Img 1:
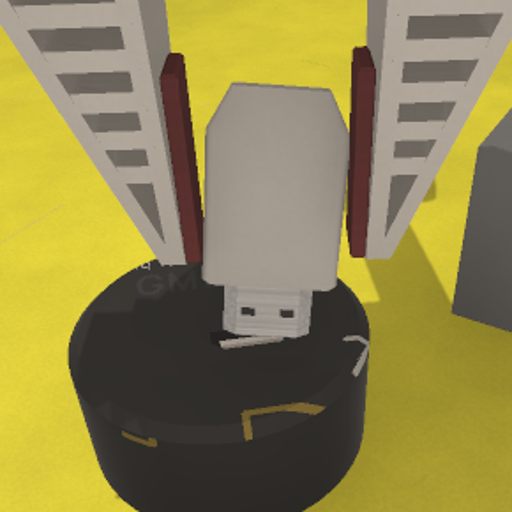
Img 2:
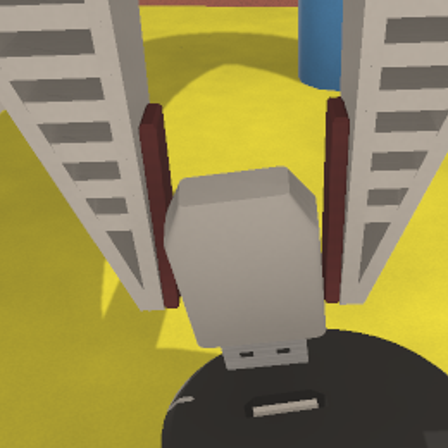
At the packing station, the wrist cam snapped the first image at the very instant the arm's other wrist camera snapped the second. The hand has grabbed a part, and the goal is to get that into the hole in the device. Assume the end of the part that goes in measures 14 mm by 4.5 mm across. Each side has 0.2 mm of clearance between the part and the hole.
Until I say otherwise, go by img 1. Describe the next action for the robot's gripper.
Swing the part's back end 6.7° to the left and 15.5° nearer to the camera, pivoting on its tip. Twist it 9.1° anticlockwise, as seen from its back end. Move the part 2 mm to the left and 6 mm further from the camera. Then guide it straight in.
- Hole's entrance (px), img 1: (251, 335)
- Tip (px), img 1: (265, 331)
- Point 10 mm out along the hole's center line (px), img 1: (247, 290)
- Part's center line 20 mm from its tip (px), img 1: (273, 211)
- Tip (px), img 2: (267, 356)
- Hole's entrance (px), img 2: (285, 402)
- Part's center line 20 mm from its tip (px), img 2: (252, 280)
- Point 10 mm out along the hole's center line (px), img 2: (285, 357)
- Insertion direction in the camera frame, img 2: [0.03, 0.75, 0.66]
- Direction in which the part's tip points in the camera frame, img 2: [0.12, 0.54, 0.83]
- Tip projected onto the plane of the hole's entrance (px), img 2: (268, 381)
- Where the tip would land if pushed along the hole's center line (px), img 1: (267, 357)
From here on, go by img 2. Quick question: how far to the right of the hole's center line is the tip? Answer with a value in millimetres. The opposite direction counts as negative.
-3
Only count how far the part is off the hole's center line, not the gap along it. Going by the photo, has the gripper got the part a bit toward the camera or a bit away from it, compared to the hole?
A bit away from the camera, 6 mm.
